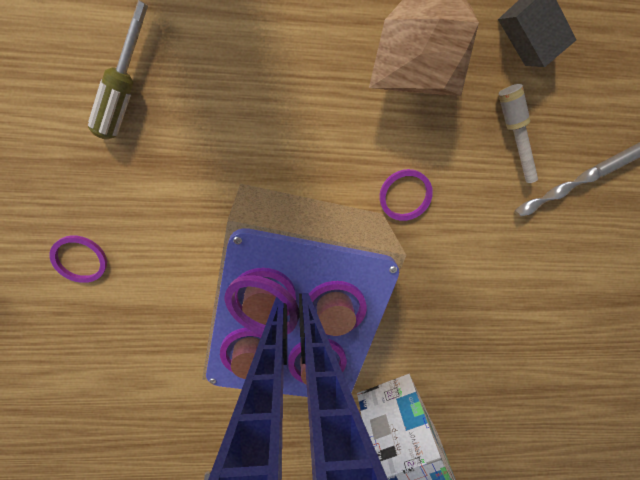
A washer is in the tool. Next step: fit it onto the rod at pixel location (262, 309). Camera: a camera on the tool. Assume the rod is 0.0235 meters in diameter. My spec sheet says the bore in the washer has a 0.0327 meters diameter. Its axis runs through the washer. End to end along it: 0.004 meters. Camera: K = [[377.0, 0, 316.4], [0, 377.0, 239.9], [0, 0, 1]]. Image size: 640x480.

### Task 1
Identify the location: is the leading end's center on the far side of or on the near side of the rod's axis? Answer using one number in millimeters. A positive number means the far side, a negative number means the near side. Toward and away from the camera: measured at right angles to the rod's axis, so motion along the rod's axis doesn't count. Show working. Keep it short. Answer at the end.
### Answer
Leading end at [263, 304], rod at [262, 309]
Gap along the axis ≈ 20.2 mm
Pushed straight on, it lands at [265, 283]
Its miss has a component of 26.3 px to the near side
Scale that way ≈ 1.4 px/mm
Offset = 26.3 / 1.4 = 18.8 mm
Answer: -18.8
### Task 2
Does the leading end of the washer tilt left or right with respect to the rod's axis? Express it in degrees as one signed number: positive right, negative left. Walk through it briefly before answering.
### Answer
Leading end at [263, 304]
10 mm back along its center line: [255, 318]
If it were straight, that would be at [262, 316]
The difference has a component of 6.5 px left
At about 1.99 px/mm, that's 6.5 / 1.99 = 3.3 mm
Its back end leans asin(3.3 / 10) = 19° that way, so its leading end points right
Answer: 19
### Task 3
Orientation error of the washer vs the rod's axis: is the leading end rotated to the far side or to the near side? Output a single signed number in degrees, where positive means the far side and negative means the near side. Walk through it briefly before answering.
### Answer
Leading end at [263, 304]
10 mm back along its center line: [255, 318]
If it were straight, that would be at [262, 316]
The difference has a component of 3.4 px to the far side
At about 1.58 px/mm, that's 3.4 / 1.58 = 2.2 mm
Its back end leans asin(2.2 / 10) = 13° that way, so its leading end points to the near side
Answer: -13
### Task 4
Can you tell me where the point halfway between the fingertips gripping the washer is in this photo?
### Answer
[293, 305]
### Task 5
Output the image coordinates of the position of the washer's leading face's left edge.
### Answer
[228, 292]
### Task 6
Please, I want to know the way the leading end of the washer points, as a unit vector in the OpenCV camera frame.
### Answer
[0.29, -0.58, 0.77]
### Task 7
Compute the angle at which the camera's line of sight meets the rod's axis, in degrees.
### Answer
37
